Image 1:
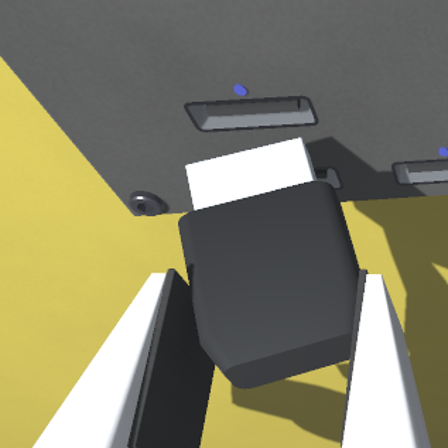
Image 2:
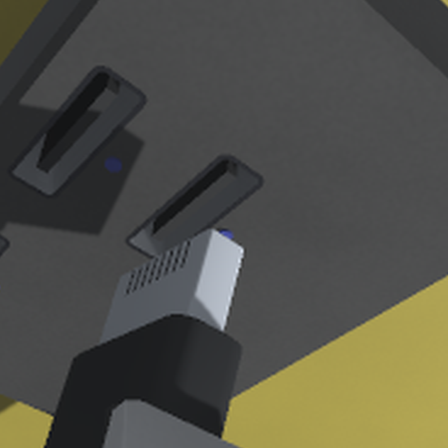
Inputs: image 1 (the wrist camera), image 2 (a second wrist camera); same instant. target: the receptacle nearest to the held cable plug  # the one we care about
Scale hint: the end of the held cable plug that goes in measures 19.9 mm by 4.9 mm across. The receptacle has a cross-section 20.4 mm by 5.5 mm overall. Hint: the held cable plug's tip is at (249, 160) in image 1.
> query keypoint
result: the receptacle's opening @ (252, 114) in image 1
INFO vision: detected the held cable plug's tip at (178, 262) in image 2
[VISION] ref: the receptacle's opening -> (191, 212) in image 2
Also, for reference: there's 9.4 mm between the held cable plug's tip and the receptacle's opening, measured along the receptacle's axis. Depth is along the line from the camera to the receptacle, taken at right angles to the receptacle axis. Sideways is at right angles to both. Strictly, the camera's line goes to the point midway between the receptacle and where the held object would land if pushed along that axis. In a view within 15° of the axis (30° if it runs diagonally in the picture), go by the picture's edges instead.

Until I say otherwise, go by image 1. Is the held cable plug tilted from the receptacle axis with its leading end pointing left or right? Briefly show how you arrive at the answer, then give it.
Leading end at (249, 160)
30 mm back along its center line: (283, 300)
If it were straight, that would be at (238, 308)
The difference has a component of 43.5 px right
At about 6.87 px/mm, that's 43.5 / 6.87 = 6.3 mm
Its tail end leans asin(6.3 / 30) = 12° that way, so its leading end points left
Answer: left
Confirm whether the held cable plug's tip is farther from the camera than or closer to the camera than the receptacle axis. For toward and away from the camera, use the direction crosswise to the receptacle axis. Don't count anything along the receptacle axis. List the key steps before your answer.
Image 1: leading end at (249, 160), receptacle at (252, 114)
Image 2: leading end at (178, 262), receptacle at (191, 212)
Let g be the gap along the axis, d the offset away from image 1's camera, and s the offset to the right in image 1
s ≈ 0.0 mm
In image 1 it looks 7.6 mm out along the axis: 0.72 g + 0.7 d = 7.6
In image 2 it looks 6.0 mm out along the axis: 0.72 g - 0.57 d + 0.4 s = 6.0
Solving: g = 9.3 mm, d = 1.3 mm
Answer: farther
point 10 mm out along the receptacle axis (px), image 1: (249, 158)
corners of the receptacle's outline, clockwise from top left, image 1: (186, 105), (306, 98), (315, 122), (200, 129)
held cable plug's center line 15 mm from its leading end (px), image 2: (146, 375)
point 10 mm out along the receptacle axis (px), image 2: (182, 272)
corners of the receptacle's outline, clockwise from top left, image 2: (128, 241), (226, 156), (260, 181), (161, 261)
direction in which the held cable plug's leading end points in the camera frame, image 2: [0.21, -0.89, 0.40]
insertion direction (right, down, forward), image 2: [0.06, -0.82, 0.57]
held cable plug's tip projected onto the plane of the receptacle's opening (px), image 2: (186, 206)
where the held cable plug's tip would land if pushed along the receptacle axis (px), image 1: (252, 119)
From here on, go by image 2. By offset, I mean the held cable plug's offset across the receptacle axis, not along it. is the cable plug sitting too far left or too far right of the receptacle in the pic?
too far left
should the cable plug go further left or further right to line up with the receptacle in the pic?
further right
